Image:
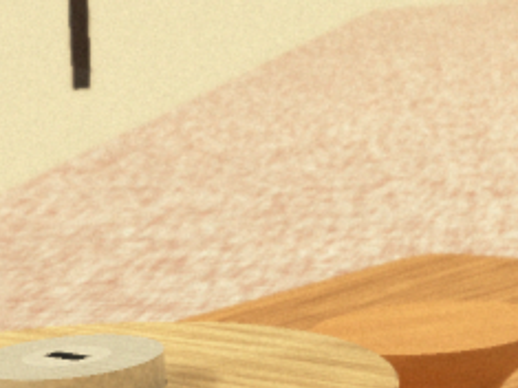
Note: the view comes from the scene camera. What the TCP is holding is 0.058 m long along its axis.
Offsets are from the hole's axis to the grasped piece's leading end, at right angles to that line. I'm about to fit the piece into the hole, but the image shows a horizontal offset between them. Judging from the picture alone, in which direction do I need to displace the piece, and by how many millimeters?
Left, 5.7 mm.

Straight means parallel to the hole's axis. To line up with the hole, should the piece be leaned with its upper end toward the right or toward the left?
Its upper end should be leaned toward the left.
